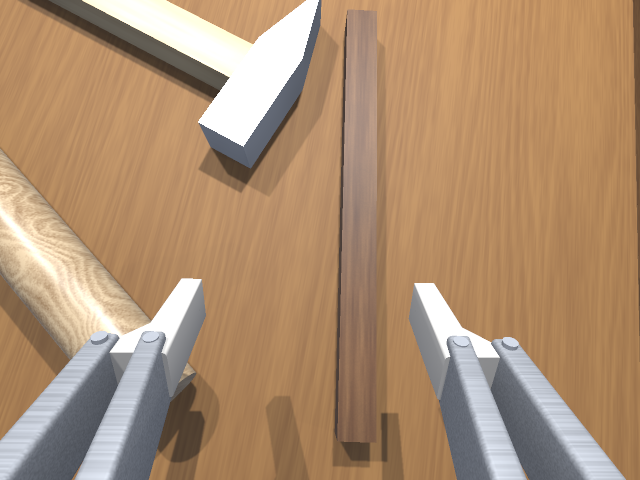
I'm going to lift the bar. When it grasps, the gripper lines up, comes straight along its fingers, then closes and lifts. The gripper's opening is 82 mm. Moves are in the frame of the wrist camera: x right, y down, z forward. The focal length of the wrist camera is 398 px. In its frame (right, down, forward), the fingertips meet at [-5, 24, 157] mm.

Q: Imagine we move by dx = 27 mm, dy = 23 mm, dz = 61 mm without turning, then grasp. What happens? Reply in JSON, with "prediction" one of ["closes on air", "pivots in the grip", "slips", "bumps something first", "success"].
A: {"prediction": "success"}

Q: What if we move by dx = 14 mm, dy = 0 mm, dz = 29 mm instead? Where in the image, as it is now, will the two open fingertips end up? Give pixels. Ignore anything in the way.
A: [251, 289] and [426, 292]

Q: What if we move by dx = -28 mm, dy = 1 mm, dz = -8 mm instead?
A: [123, 304] and [343, 308]

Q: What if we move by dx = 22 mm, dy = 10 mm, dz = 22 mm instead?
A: [266, 313] and [448, 316]

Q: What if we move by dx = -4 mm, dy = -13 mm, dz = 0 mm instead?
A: [192, 265] and [400, 269]

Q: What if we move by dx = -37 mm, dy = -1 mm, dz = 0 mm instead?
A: [110, 295] and [318, 299]

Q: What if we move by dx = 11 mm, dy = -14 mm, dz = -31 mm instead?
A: [208, 267] and [466, 272]

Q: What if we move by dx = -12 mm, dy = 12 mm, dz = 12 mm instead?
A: [183, 323] and [376, 326]
